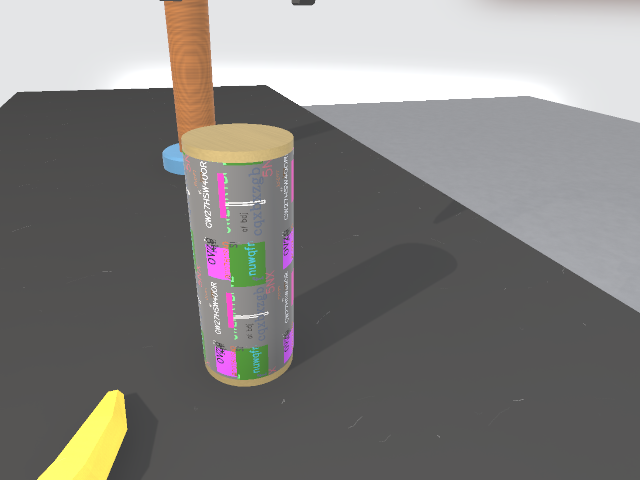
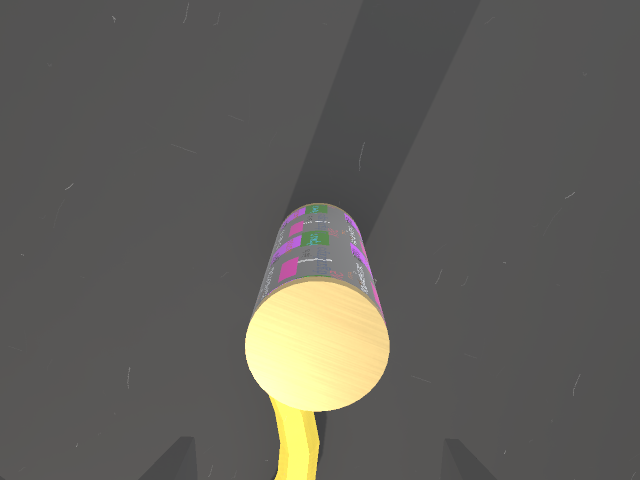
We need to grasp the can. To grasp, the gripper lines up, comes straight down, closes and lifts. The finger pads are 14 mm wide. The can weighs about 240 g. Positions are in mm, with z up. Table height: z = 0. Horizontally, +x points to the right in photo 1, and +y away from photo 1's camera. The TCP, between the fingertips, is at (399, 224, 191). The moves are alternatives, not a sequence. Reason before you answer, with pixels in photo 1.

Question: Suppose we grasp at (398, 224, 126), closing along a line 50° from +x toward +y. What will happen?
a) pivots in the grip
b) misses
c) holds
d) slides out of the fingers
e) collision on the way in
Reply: Open fingertips: (183, 168) and (283, 141)
Their height above the table: 126 mm
Way in: clear.
The fingers overlap it by 8 mm from their tips.
Width at the pads: 52 mm
Once gripped, the pads press on it head-on.
Weight: about 240 g
Center of mass: (244, 258), 1 mm horizontally from the middle of where it's gripped
The pads can hold that.
Answer: c

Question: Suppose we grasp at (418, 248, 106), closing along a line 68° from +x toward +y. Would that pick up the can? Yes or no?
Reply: Open fingertips: (254, 197) and (305, 162)
Their height above the table: 106 mm
Way in: a finger hits the can at (262, 141).
Answer: No

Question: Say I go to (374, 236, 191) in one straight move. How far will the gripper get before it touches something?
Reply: Path of the gripper's tip: (232, 3) to (180, 1)
Height above the table: 191 mm to 191 mm
Nothing is in the way.
Answer: All the way
